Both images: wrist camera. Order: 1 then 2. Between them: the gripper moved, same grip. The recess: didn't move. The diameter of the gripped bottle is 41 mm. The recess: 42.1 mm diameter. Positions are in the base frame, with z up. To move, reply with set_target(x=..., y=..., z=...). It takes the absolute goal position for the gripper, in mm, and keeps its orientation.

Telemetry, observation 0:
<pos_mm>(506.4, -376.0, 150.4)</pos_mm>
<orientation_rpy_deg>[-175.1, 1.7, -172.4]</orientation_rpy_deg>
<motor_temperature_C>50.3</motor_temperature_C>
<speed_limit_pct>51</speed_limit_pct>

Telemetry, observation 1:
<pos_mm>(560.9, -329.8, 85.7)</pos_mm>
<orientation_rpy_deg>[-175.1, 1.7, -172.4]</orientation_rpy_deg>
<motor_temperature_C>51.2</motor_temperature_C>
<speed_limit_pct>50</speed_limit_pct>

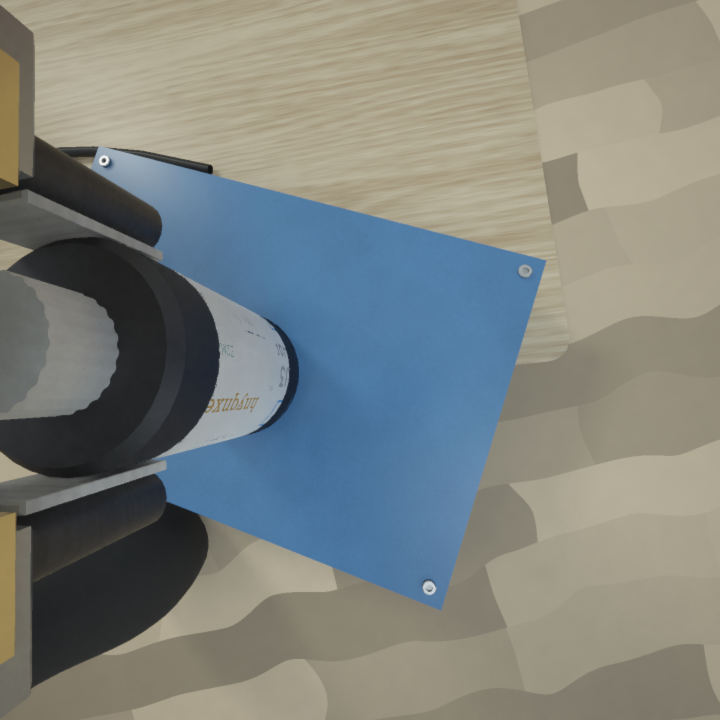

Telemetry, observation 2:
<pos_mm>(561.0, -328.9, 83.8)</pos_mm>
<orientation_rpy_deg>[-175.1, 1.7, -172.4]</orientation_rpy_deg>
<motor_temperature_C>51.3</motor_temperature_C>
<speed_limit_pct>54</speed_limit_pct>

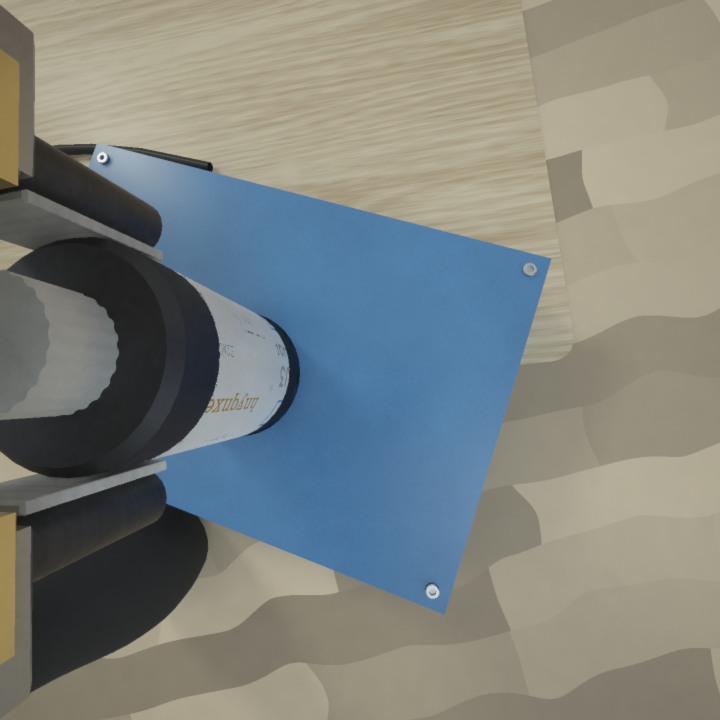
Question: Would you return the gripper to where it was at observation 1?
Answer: set_target(x=560.9, y=-329.8, z=85.7)

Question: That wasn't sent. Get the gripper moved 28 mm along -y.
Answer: set_target(x=561.0, y=-356.9, z=83.8)
